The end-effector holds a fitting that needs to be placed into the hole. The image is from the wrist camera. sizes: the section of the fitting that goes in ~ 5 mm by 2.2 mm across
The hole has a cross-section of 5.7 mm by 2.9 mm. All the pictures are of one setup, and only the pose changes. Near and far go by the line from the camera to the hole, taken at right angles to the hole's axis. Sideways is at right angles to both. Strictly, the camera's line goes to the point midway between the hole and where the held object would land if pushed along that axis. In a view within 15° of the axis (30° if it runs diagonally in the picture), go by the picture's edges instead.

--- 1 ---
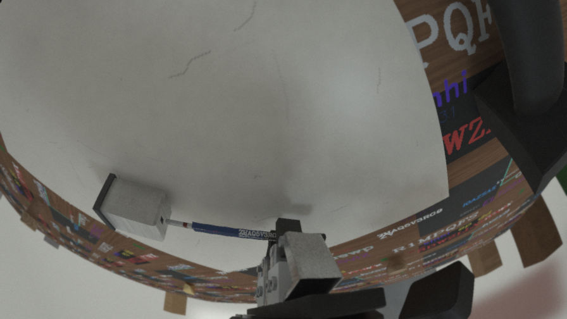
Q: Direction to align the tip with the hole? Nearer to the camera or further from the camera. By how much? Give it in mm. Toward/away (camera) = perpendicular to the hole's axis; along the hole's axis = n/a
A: Further, 0.2 mm

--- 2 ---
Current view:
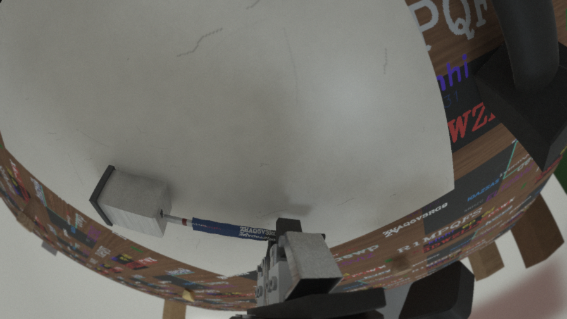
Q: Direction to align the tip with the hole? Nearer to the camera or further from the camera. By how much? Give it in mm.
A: Nearer, 1.5 mm

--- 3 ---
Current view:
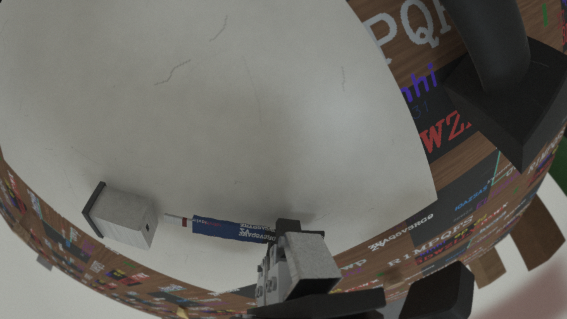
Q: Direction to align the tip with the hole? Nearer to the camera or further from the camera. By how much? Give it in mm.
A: Further, 6.1 mm

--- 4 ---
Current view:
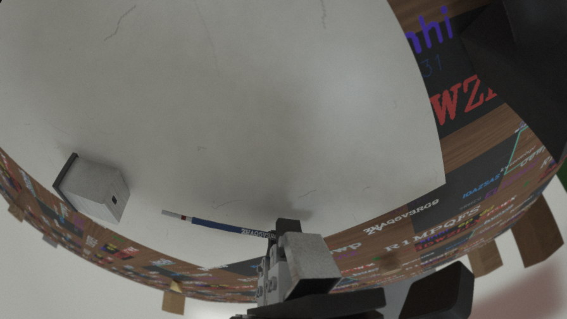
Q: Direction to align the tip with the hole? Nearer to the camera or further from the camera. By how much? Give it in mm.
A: Nearer, 1.1 mm

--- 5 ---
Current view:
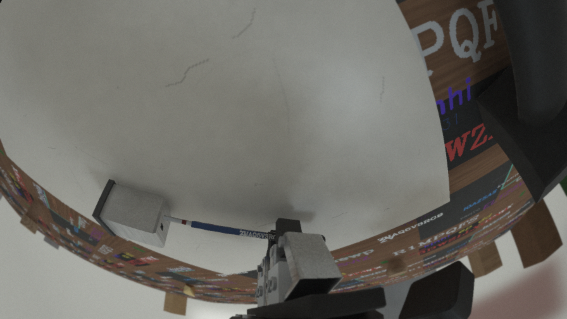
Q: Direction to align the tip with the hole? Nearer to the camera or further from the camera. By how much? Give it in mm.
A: Further, 4.8 mm

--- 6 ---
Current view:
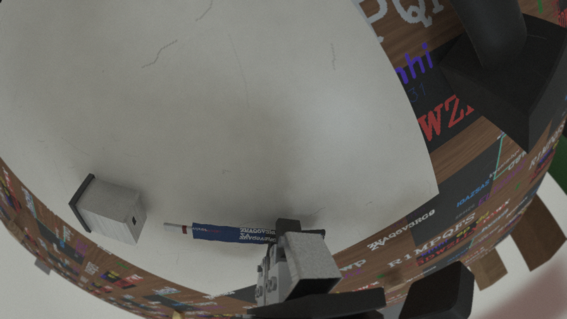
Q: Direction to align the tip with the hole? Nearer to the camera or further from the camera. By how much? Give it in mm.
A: Nearer, 0.8 mm

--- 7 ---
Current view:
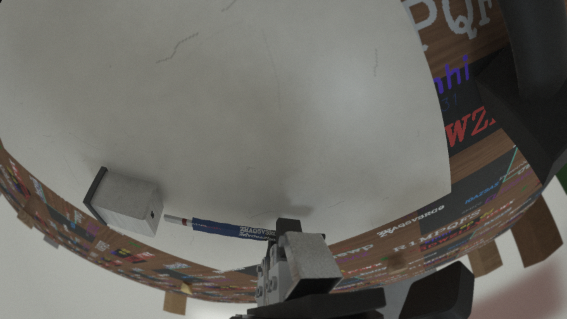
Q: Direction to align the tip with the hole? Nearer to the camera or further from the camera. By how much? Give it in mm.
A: 0.0 mm

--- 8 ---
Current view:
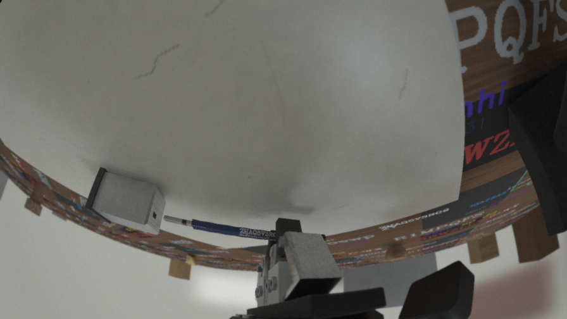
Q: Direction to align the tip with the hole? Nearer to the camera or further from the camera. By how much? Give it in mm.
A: Further, 0.2 mm
